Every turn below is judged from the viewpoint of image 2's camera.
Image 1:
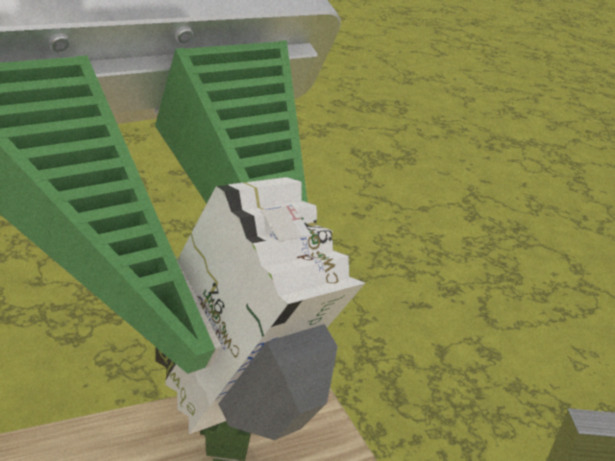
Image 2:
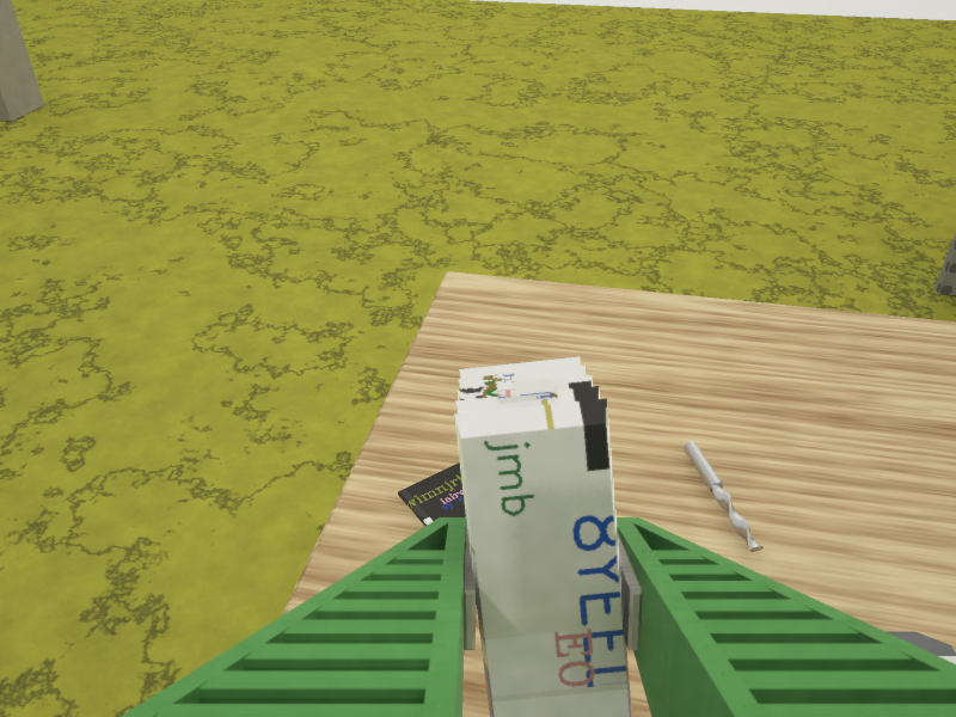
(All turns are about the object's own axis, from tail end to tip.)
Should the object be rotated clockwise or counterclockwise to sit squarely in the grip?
clockwise
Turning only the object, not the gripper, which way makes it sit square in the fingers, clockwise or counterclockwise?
clockwise
